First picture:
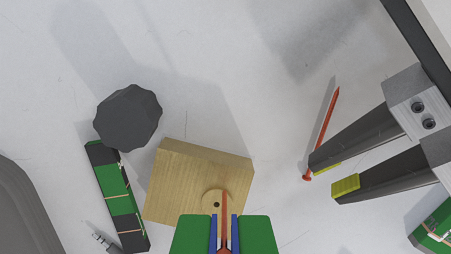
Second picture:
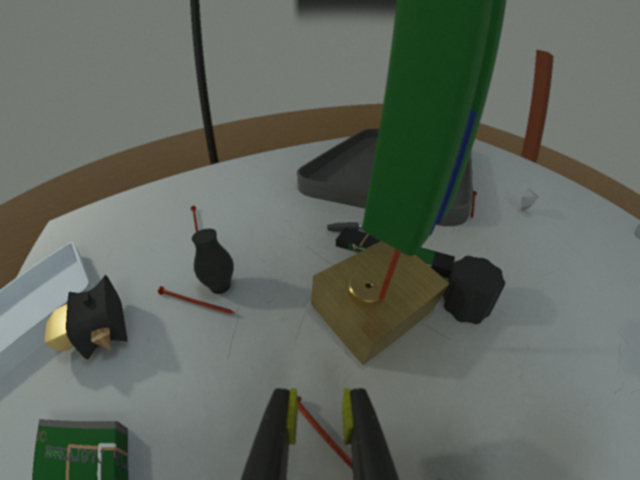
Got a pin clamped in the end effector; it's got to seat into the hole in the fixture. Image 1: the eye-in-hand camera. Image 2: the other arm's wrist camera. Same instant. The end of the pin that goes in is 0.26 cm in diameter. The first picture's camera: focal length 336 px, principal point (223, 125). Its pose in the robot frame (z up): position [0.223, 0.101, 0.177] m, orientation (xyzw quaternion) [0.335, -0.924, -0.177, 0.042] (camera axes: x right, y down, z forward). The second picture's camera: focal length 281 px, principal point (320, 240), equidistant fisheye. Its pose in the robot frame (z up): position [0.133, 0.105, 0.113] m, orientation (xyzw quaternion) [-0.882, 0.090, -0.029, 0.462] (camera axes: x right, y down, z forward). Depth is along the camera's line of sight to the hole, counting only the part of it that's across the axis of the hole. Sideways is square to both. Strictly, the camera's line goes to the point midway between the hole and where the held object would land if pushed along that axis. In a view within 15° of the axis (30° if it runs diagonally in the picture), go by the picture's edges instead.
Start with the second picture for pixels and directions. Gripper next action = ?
Shift the pin 6.6 mm left and 6.5 mm away from the camera. Then push it straight in.

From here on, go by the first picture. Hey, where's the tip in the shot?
(224, 189)

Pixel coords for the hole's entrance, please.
(216, 204)

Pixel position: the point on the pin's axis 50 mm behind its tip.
(224, 245)

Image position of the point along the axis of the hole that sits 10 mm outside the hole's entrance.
(216, 213)

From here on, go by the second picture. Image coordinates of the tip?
(379, 301)

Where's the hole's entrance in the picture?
(368, 285)

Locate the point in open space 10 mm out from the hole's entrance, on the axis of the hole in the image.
(373, 269)

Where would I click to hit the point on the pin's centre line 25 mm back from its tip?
(395, 258)

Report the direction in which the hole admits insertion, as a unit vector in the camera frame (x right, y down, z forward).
[-0.06, 0.74, 0.67]

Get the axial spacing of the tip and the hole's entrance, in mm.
0.2 mm

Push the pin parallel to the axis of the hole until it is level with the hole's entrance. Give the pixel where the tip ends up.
(379, 301)

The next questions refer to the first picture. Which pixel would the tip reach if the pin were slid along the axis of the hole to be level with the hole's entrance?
(224, 189)

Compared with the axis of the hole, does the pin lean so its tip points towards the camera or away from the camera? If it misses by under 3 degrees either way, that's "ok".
ok
